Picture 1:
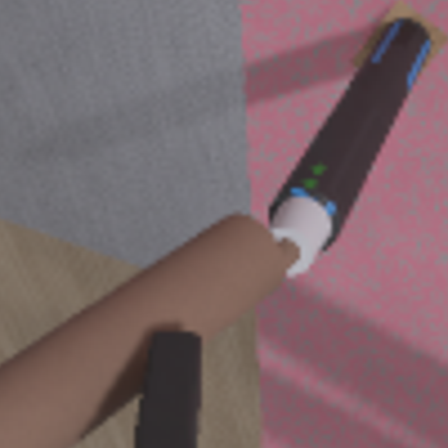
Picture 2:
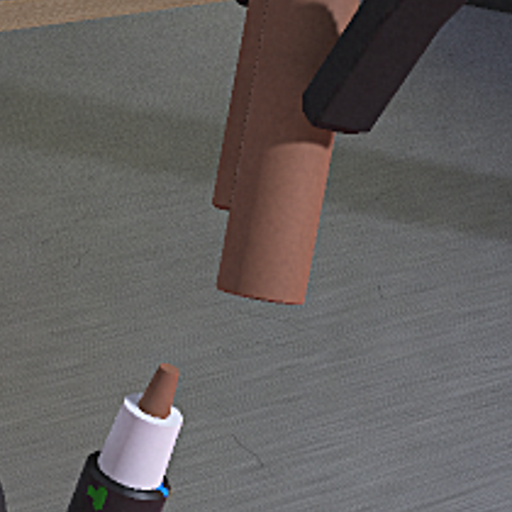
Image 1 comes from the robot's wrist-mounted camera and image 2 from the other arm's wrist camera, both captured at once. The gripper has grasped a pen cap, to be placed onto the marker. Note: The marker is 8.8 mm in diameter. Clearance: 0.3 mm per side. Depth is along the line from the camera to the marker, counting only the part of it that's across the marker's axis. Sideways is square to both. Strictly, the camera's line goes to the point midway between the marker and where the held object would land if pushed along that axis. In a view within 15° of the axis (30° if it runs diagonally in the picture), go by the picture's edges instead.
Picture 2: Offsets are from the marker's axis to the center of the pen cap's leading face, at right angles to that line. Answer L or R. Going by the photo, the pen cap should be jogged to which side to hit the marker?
L
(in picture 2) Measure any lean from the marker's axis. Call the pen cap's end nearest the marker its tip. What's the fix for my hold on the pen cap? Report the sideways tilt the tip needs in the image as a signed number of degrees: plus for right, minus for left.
-11°
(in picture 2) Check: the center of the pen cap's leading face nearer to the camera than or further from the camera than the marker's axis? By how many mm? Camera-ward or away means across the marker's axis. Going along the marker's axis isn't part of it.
Further, 6 mm
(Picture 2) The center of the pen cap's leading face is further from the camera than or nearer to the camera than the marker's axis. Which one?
Further
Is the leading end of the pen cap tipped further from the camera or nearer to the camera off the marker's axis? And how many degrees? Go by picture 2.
Nearer, 14°
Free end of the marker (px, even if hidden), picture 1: [274, 272]
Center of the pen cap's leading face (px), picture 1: [249, 253]
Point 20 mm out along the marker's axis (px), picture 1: [230, 350]
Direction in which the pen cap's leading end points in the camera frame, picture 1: [0.60, -0.45, 0.66]
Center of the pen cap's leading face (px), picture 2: [259, 296]
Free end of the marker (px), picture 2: [169, 368]
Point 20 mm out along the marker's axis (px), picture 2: [224, 228]
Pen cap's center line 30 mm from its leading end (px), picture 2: [301, 65]
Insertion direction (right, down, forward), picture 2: [-0.34, 0.89, 0.29]
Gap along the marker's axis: 11 mm
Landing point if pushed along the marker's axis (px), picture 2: [228, 373]
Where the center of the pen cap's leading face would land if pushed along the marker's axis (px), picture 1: [274, 214]
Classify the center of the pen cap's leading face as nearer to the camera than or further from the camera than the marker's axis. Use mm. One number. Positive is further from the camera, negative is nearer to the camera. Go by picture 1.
-8
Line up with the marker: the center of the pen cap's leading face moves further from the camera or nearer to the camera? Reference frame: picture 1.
Further
